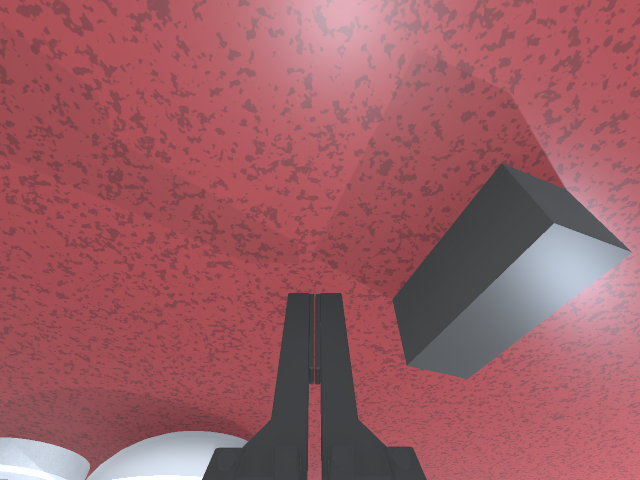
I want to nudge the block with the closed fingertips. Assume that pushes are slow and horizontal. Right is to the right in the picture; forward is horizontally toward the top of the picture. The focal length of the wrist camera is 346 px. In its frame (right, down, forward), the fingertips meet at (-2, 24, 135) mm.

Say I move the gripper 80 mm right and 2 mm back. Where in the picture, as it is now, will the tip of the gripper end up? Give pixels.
(516, 304)

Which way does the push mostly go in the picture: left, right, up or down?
right

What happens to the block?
It slides, and turns counterclockwise by about 65° (seen from above).

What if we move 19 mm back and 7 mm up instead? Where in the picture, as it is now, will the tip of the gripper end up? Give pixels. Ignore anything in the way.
(315, 345)

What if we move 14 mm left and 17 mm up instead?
(275, 339)
